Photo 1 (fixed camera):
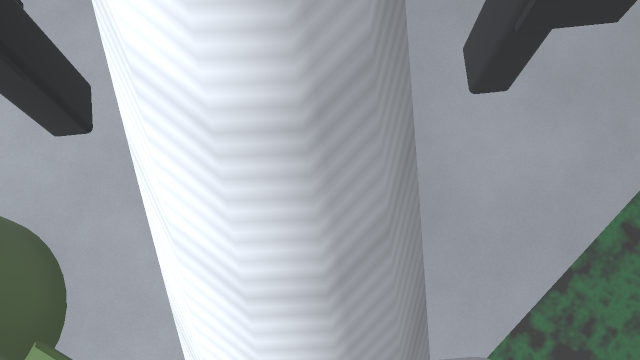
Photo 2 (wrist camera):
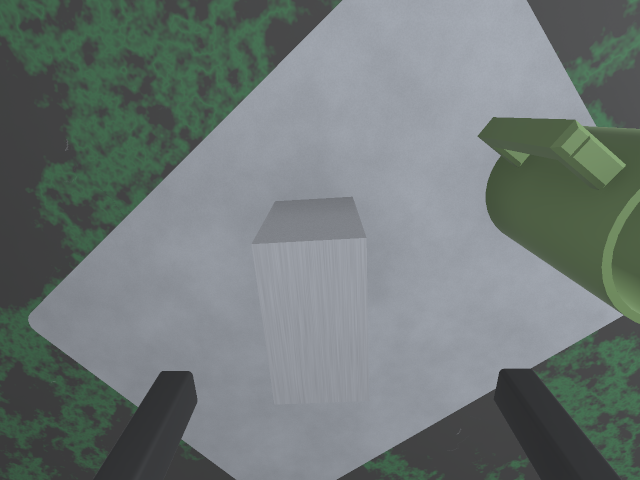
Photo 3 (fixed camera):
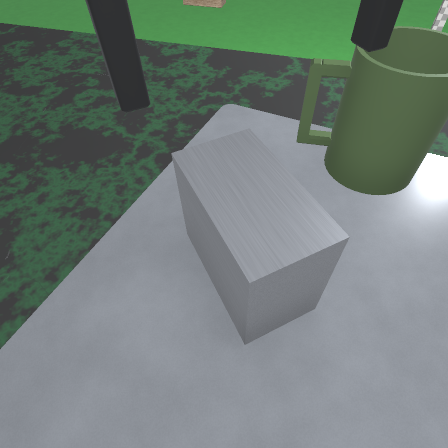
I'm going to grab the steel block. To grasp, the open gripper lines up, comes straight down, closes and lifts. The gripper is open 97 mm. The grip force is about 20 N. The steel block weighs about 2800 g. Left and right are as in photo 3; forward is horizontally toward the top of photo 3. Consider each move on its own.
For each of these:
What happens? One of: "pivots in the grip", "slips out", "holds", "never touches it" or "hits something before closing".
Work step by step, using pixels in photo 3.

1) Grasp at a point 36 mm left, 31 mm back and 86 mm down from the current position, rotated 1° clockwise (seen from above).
Open fingertips: (106, 280) and (269, 224)
Their height above the table: 42 mm
Way in: a finger hits the steel block at (283, 188).
Answer: hits something before closing

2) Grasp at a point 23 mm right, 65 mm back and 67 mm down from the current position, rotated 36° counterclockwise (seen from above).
Open fingertips: (268, 394) and (346, 216)
Their height above the table: 60 mm
Way in: clear.
The fingers overlap it by 16 mm from their tips.
They meet a corner or a slope.
That's too steep for friction to hold.
Answer: slips out
